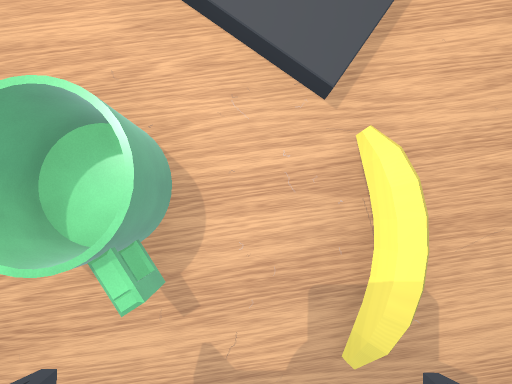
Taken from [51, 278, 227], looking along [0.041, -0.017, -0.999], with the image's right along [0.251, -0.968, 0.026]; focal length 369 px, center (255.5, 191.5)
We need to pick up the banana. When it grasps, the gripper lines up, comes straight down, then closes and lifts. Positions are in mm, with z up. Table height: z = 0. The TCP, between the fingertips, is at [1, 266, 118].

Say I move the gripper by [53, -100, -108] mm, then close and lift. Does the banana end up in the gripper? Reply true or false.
true

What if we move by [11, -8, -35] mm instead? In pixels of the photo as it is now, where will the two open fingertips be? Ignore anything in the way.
[132, 313] and [407, 316]

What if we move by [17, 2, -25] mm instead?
[100, 299] and [395, 303]
